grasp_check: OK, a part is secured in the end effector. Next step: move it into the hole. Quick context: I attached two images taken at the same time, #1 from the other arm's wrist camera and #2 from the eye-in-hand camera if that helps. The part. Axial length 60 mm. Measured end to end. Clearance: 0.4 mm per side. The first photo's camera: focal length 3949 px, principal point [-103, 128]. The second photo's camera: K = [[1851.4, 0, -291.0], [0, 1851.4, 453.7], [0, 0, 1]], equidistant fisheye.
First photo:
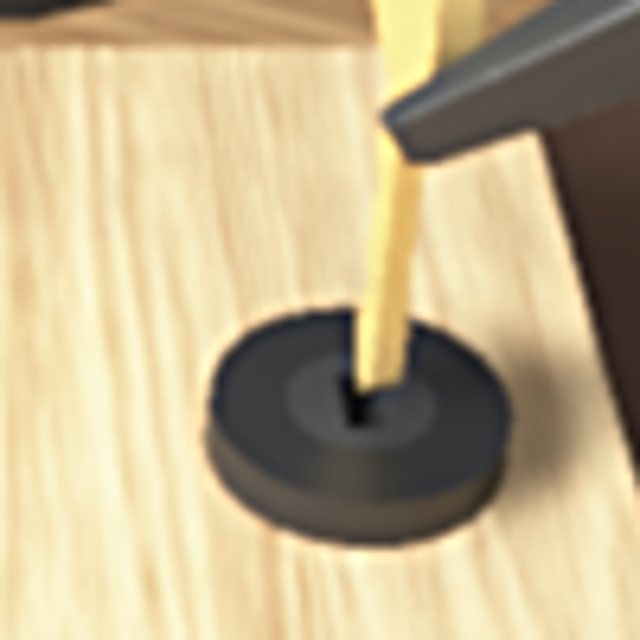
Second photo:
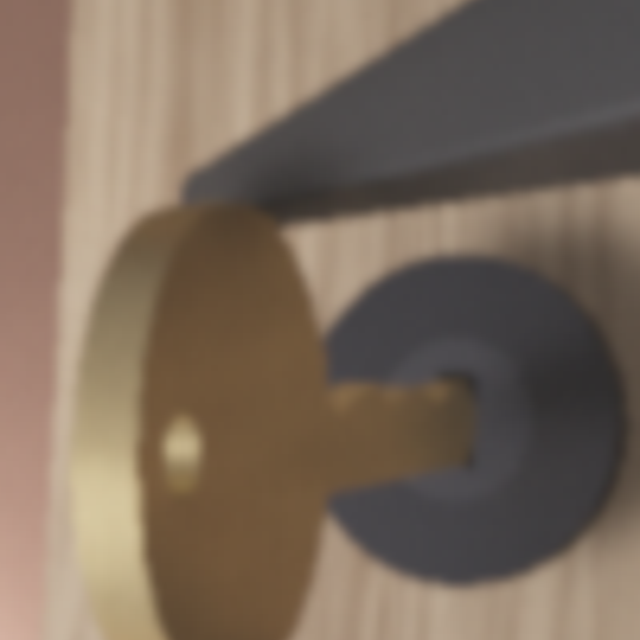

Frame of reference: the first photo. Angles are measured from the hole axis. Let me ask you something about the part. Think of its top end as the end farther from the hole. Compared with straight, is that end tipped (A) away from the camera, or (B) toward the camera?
B
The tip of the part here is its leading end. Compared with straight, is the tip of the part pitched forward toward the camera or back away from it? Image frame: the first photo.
The tip is pitched back away from the camera.
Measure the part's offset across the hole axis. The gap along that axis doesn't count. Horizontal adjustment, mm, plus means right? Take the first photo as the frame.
-1.1 mm
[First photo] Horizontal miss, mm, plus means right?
1.1 mm
